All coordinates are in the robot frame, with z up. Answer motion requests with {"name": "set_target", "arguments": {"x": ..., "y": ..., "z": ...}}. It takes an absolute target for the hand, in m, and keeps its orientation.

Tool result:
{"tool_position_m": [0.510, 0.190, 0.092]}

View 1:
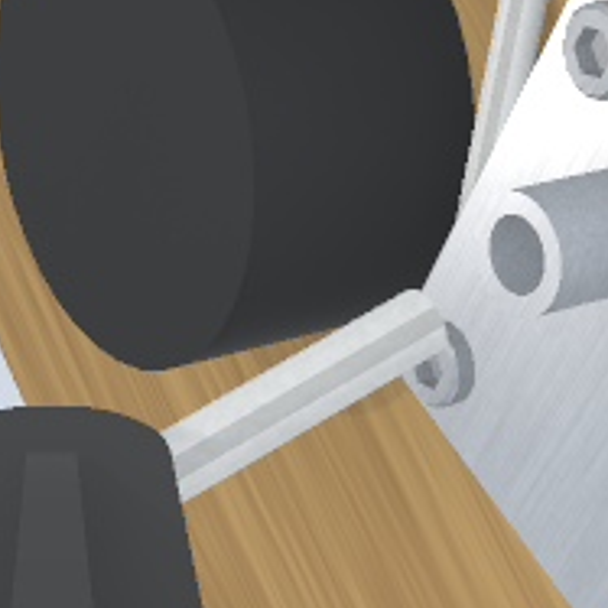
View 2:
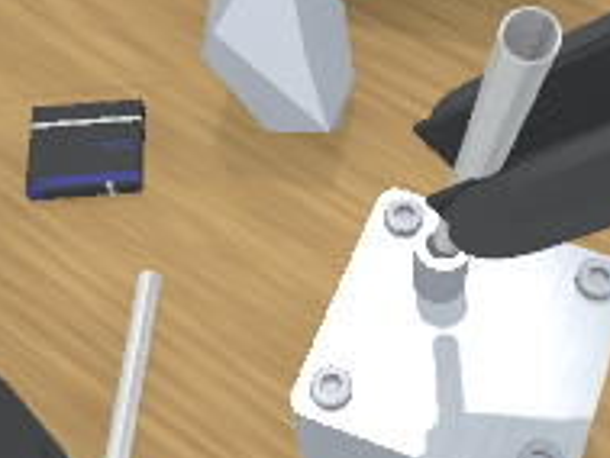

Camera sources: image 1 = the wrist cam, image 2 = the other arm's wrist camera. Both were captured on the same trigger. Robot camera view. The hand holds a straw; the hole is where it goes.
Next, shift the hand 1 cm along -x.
{"name": "set_target", "arguments": {"x": 0.500, "y": 0.190, "z": 0.092}}
